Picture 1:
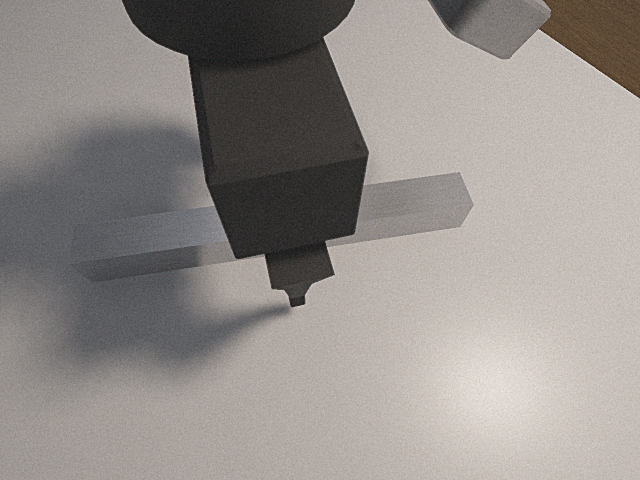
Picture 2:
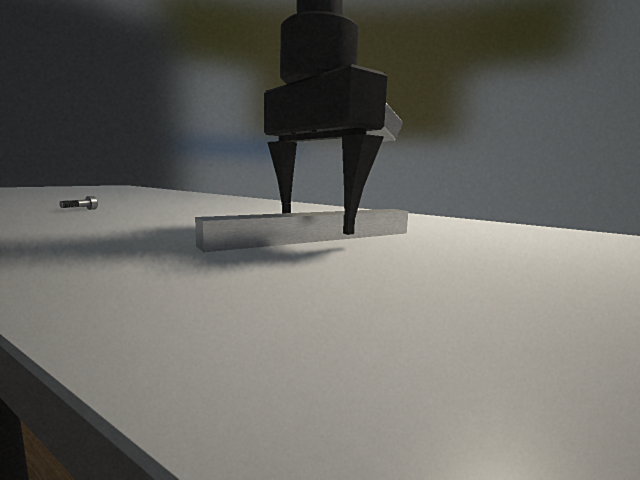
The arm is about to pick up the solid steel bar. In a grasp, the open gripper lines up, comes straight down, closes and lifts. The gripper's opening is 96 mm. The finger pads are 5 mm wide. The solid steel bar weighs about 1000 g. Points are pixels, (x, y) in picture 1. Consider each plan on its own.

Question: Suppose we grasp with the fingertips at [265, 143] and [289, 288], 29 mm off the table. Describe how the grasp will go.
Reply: The fingers miss it, and close on air.

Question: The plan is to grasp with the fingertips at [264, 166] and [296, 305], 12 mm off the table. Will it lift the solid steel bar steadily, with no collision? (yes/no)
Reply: yes

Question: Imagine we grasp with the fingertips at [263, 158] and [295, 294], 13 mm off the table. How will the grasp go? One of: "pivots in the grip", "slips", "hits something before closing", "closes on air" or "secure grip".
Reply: secure grip

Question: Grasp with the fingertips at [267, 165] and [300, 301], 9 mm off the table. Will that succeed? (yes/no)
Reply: yes

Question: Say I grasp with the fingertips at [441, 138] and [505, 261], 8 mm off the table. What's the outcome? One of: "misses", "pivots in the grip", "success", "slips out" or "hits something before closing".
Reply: misses

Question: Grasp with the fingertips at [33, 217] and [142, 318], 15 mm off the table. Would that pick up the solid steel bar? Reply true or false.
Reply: false

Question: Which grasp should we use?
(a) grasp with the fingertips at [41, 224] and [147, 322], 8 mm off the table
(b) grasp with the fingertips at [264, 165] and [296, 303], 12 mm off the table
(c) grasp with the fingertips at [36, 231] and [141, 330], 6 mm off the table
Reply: (b)

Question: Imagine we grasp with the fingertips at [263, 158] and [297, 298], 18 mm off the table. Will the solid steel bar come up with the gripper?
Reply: Yes.

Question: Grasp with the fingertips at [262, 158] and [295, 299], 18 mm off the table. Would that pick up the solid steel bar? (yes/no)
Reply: yes
